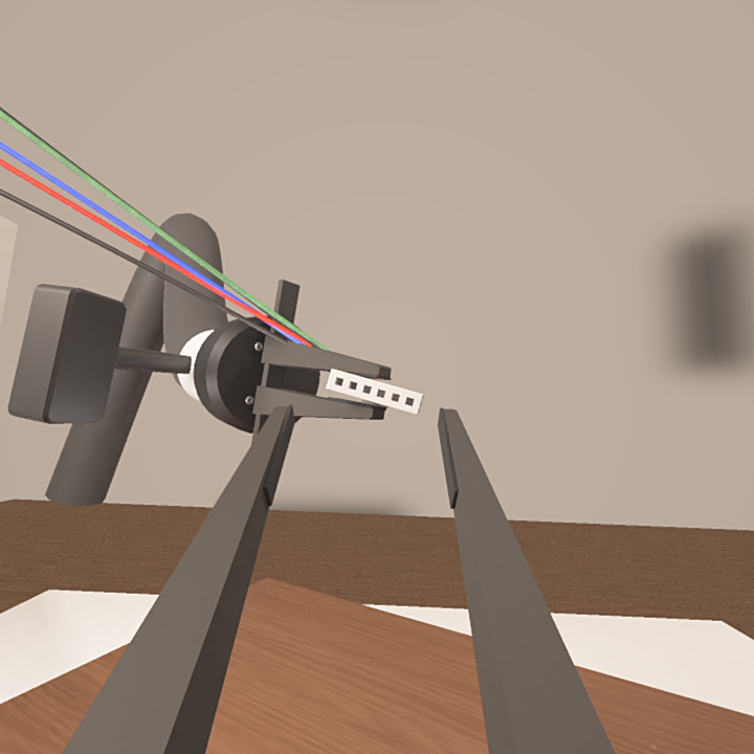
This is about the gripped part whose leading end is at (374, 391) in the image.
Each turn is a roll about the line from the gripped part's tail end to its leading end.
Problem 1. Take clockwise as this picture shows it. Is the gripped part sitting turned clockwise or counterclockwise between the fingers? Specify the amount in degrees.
7° clockwise
